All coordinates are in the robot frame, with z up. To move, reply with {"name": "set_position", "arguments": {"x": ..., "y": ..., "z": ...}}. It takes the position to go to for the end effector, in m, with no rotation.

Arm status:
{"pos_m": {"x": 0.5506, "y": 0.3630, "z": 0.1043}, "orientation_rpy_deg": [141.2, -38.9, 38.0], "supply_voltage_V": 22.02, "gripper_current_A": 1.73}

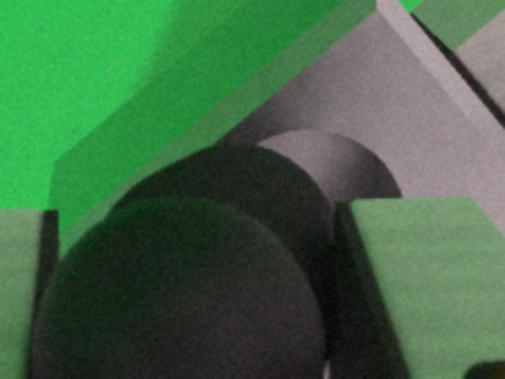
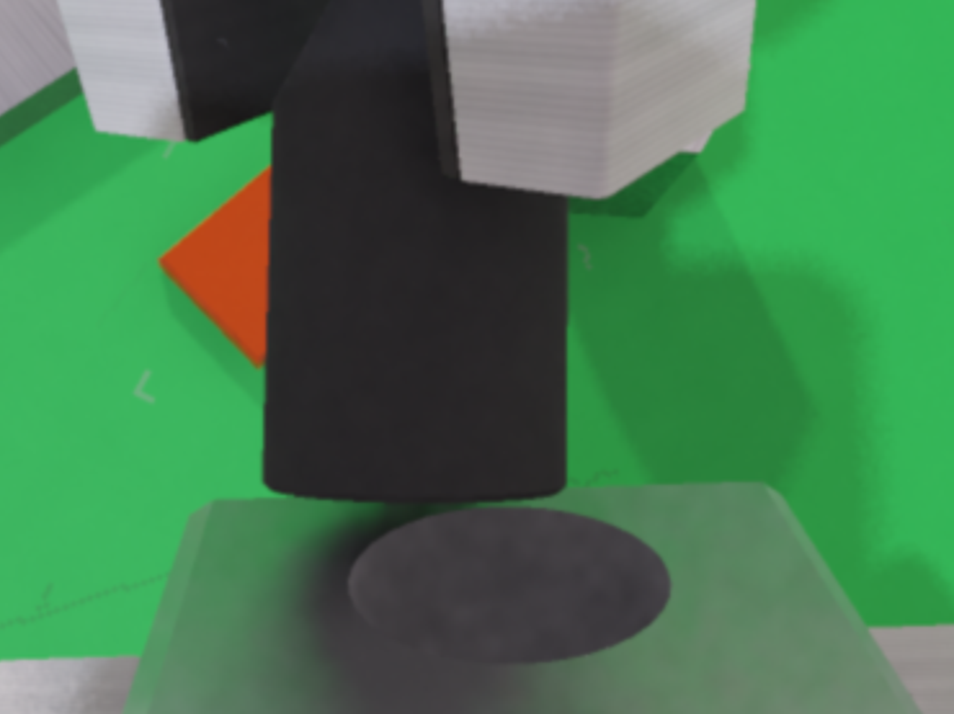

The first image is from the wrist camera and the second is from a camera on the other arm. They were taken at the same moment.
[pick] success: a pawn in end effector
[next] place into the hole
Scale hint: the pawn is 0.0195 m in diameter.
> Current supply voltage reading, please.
22.02 V
